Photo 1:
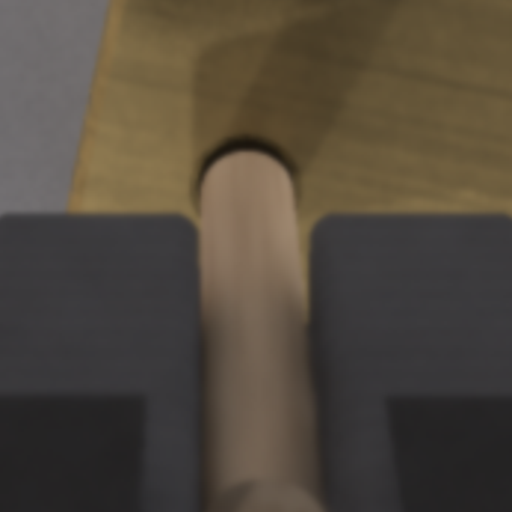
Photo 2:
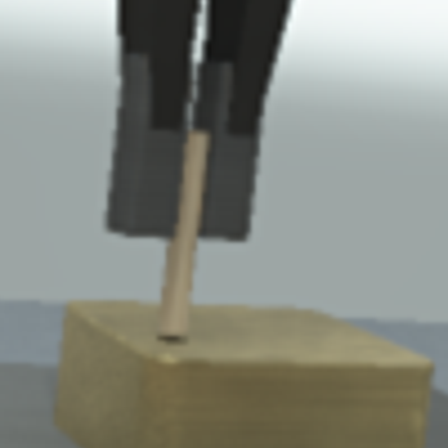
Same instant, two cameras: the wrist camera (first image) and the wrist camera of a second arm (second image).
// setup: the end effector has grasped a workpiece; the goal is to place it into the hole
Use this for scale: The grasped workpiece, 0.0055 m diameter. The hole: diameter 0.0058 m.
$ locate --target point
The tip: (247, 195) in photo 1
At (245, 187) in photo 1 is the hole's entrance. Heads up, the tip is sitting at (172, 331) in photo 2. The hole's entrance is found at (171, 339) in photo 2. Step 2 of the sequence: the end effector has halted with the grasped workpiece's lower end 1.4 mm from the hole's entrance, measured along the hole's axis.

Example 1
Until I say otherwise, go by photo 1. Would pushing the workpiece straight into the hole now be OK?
Yes. It's lined up and straight, so slide it straight in.
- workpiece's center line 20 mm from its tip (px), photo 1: (254, 349)
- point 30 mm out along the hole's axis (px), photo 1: (253, 436)
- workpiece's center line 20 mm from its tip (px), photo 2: (184, 225)
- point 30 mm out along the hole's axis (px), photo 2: (188, 178)
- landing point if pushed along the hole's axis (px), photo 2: (171, 338)
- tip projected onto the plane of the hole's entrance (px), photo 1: (246, 186)

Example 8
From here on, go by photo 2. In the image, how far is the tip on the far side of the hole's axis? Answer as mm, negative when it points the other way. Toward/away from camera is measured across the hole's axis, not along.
0.1
